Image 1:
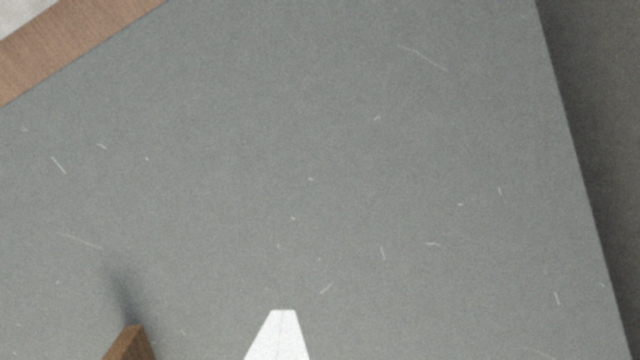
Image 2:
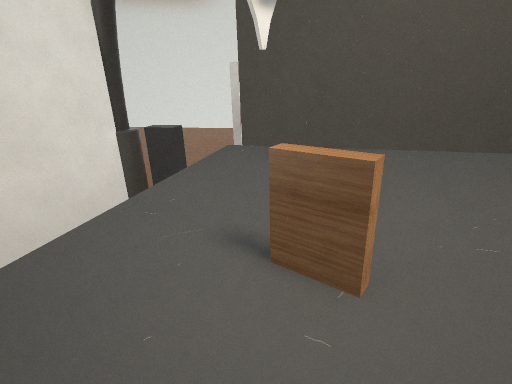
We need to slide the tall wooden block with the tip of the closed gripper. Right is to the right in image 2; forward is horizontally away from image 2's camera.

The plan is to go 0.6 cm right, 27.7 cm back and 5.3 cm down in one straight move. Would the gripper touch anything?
No
